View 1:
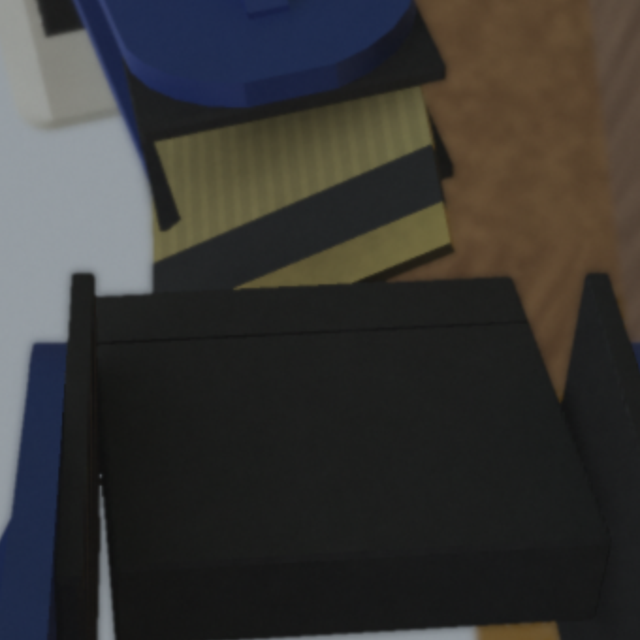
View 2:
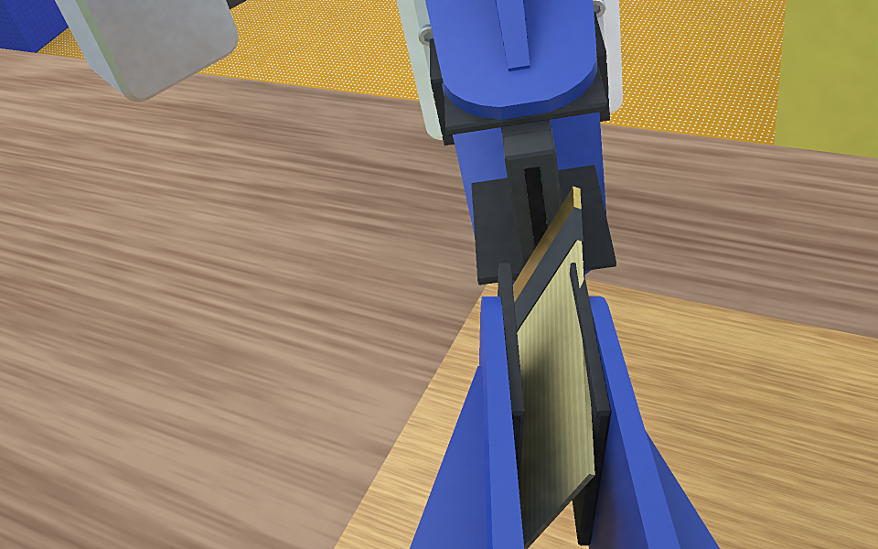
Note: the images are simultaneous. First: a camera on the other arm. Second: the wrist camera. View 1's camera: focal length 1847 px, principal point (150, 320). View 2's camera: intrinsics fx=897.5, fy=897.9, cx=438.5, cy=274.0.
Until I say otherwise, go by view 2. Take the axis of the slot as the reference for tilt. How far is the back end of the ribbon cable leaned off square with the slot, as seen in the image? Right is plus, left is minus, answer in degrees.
-5°

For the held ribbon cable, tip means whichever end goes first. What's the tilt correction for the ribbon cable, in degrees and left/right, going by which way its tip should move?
5° left

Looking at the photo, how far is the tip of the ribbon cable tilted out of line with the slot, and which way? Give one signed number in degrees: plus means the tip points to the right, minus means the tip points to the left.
5°

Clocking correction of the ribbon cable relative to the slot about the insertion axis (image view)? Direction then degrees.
CCW 30 deg

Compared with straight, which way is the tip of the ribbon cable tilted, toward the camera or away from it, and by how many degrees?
Toward the camera, 4°

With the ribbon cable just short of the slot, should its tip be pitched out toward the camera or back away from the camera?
Back away from the camera

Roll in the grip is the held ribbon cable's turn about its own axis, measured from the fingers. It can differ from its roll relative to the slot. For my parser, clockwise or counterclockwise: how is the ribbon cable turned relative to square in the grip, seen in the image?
clockwise

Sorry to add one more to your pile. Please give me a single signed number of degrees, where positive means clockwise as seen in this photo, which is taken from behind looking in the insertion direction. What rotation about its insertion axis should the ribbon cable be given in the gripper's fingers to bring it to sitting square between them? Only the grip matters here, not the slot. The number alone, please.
-20

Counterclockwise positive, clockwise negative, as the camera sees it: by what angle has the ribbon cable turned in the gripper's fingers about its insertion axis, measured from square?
-20°
